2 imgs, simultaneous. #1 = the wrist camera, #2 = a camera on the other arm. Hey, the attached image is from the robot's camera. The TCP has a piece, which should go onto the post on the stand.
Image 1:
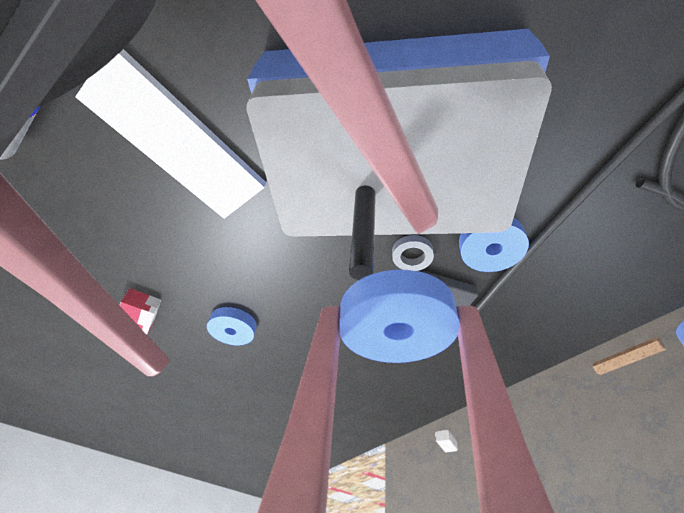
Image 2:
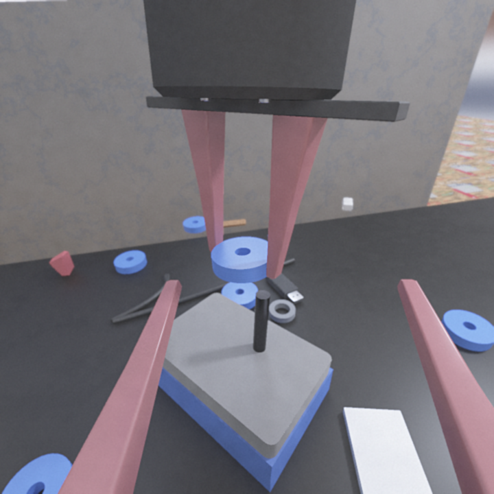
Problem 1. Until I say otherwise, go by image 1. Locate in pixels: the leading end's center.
(396, 307)
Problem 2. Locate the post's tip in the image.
(361, 272)
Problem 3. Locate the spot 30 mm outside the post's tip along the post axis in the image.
(357, 342)
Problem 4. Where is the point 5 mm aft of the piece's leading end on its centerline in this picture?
(397, 319)
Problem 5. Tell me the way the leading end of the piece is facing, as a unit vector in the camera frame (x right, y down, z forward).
[0.04, -0.71, 0.71]
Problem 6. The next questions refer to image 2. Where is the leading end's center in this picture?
(243, 265)
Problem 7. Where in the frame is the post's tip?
(262, 294)
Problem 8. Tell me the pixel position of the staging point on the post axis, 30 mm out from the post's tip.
(265, 253)
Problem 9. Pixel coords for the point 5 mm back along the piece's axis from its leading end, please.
(243, 258)
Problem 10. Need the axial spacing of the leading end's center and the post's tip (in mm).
18.5 mm
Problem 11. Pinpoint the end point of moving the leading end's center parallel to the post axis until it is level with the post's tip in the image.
(243, 289)
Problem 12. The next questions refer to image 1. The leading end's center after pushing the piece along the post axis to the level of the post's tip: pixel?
(395, 266)
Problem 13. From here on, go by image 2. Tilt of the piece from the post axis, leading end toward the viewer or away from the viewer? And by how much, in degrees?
away, 1.2°
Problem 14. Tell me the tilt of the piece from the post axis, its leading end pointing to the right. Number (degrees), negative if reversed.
4.6
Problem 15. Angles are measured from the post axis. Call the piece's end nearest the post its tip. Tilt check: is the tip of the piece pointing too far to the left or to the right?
right
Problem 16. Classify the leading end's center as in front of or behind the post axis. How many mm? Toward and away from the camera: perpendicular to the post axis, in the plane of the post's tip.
behind, 4.6 mm
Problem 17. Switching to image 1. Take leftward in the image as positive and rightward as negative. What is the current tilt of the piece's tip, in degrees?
2.9°
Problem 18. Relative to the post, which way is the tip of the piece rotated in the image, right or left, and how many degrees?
Left, 2.9 degrees
